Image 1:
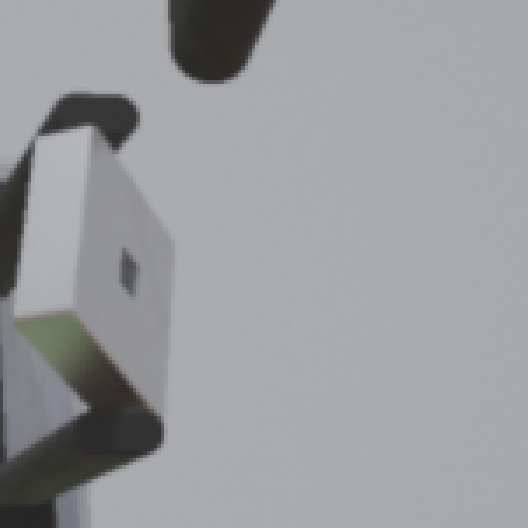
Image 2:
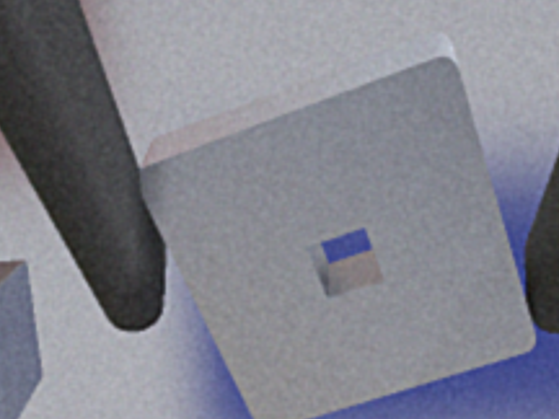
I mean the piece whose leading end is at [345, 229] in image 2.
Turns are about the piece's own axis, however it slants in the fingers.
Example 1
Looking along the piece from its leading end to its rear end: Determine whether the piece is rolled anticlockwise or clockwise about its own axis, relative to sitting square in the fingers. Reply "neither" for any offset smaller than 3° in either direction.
clockwise
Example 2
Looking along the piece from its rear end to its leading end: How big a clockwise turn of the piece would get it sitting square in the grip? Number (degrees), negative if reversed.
20
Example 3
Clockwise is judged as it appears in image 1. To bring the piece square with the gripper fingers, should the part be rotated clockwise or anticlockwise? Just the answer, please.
anticlockwise
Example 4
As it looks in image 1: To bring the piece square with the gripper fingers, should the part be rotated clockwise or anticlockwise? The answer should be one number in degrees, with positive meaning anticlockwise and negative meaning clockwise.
20
